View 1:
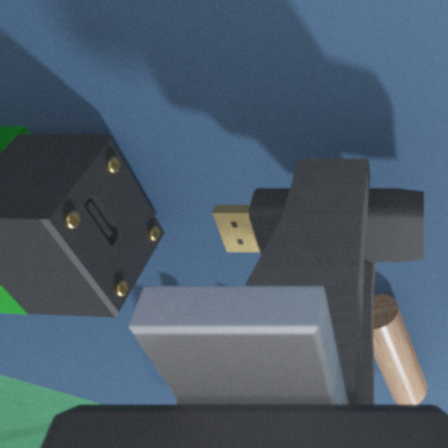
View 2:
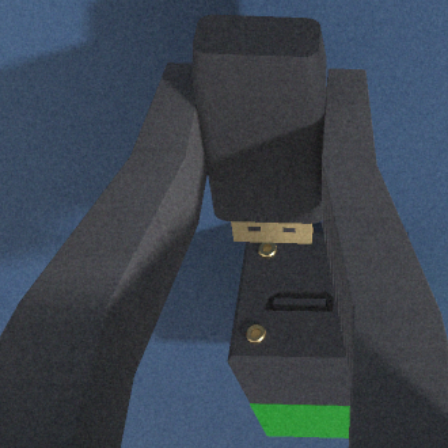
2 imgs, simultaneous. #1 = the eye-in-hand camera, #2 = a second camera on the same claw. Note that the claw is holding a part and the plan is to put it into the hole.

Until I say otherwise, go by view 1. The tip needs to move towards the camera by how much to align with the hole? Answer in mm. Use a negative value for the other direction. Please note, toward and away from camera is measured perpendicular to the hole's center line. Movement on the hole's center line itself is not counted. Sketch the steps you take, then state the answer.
View 1: tip at (221, 226), hole at (103, 219)
View 2: tip at (274, 233), hole at (299, 299)
Let g be the gap along the axis, d the offset away from view 1's camera, and s the offset downward in view 1
s ≈ 1.2 mm
In view 1 it looks 24.9 mm out along the axis: 0.8 g + 0.6 d = 24.9
In view 2 it looks -0.6 mm across the axis (right is positive): 0.93 d + 0.37 s = -0.6
Solving: g = 32.0 mm, d = -1.1 mm
Answer: -1.1

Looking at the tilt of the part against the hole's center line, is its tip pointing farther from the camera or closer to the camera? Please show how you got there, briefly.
Tip at (221, 226)
30 mm back along its center line: (347, 226)
If it were straight, that would be at (343, 228)
The difference has a component of 5.4 px farther from the camera
At about 1.19 px/mm, that's 5.4 / 1.19 = 4.5 mm
Its back end leans asin(4.5 / 30) = 9° that way, so its tip points closer to the camera
Answer: closer

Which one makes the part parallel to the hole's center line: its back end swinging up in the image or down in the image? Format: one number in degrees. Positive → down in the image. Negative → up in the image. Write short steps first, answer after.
Tip at (221, 226)
30 mm back along its center line: (347, 226)
If it were straight, that would be at (343, 228)
The difference has a component of 2.0 px up in the image
At about 4.26 px/mm, that's 2.0 / 4.26 = 0.5 mm
Its back end leans asin(0.5 / 30) = 1° that way, so its tip points down in the image
Answer: 1

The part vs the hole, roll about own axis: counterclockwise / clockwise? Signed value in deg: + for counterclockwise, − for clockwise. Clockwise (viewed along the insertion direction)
2

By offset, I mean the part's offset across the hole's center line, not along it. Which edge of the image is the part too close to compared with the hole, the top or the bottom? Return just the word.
bottom
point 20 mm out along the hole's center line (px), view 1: (178, 220)
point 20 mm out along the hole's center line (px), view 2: (285, 255)
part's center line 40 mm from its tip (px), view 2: (261, 77)
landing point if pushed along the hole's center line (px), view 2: (298, 306)
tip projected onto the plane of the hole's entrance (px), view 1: (100, 224)

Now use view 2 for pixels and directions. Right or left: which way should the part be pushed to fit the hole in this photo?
It should be pushed to the right.

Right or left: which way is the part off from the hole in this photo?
It's off to the left.

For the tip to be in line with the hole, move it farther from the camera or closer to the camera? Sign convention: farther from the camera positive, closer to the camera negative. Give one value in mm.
1.5

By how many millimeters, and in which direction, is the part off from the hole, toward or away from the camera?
1.5 mm toward the camera
